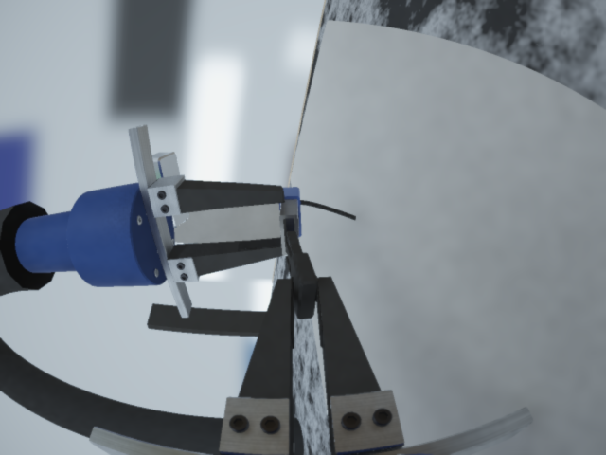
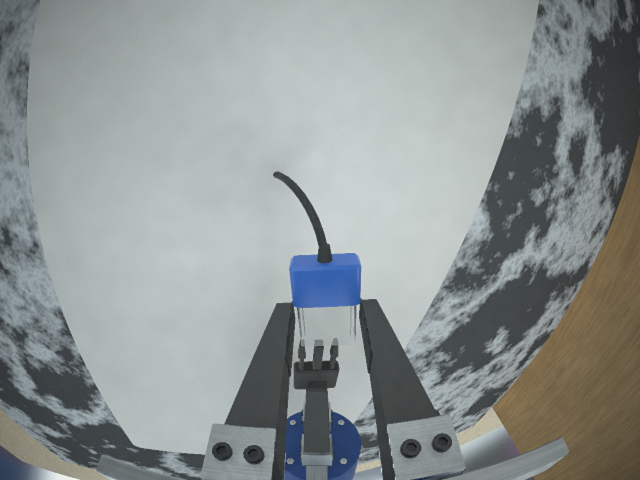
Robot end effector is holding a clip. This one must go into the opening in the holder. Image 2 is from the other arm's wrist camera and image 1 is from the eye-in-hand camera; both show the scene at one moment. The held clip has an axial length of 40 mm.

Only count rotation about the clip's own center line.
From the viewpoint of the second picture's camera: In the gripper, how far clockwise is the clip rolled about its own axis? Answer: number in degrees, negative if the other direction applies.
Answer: -6

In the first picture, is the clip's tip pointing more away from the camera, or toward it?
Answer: Away

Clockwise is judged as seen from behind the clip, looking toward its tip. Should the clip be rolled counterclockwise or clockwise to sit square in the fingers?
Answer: Counterclockwise

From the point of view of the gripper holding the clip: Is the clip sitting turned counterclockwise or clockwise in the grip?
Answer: Clockwise
